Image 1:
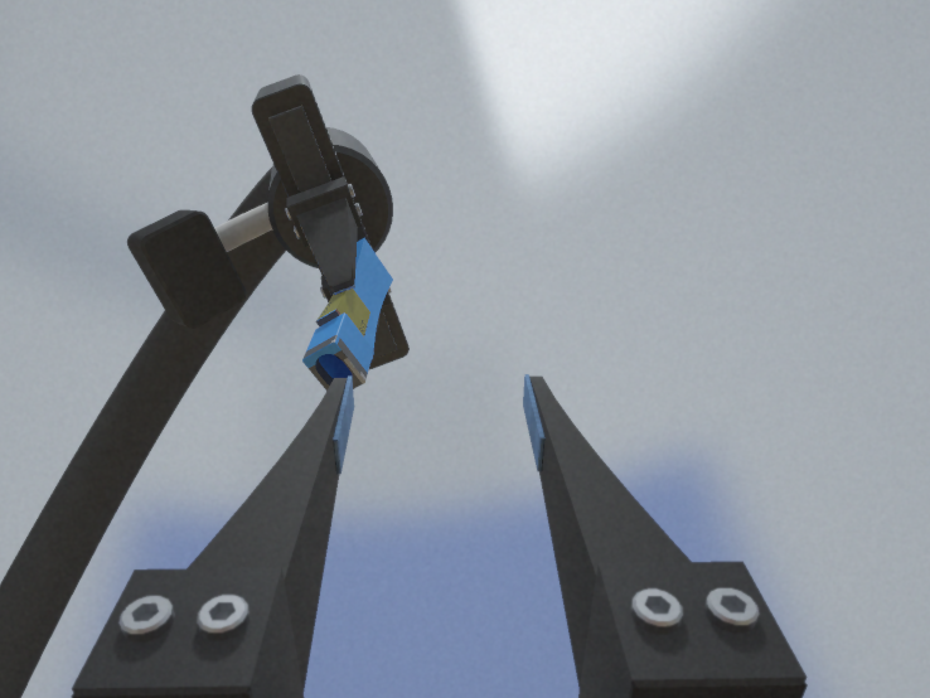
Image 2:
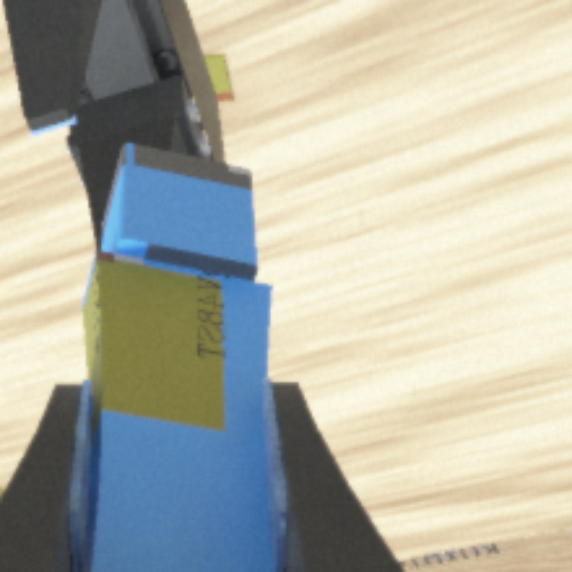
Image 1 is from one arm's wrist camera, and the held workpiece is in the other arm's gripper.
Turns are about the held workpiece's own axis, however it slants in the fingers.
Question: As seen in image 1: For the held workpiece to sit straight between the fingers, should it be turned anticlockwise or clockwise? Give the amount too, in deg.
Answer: 14° clockwise
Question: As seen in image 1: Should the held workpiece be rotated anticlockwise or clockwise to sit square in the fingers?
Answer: Clockwise
